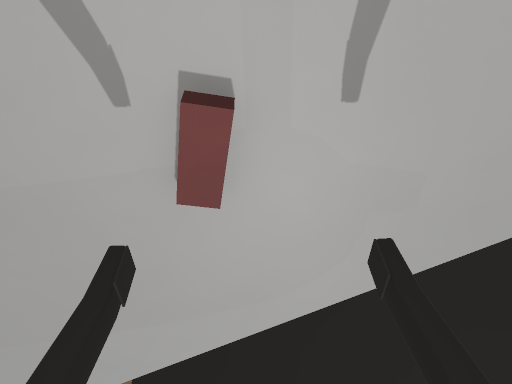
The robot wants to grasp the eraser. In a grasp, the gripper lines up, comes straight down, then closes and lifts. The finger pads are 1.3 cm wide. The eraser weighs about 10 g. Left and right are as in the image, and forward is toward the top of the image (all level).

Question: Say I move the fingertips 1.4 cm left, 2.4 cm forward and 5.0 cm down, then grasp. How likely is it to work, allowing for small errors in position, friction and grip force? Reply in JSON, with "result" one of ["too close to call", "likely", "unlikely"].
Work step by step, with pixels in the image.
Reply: Open fingertips: [115, 132] and [316, 128]
Their height above the table: 0.5 cm
Way in: clear.
The fingers overlap it by 0.6 cm from their tips.
Width at the pads: 2.3 cm
Once gripped, the pads press on it head-on.
Weight: about 10 g
Center of mass: [203, 154], 1.2 cm horizontally from the middle of where it's gripped
The pads can hold that.
Answer: {"result": "likely"}
